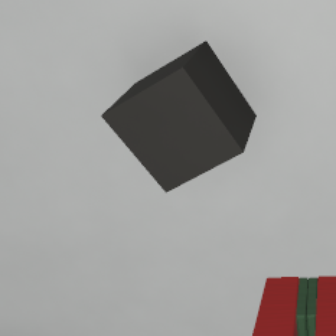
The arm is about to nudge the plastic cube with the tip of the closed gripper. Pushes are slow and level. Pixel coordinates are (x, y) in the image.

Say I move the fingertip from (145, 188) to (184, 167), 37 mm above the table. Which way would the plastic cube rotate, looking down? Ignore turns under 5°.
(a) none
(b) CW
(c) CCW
c
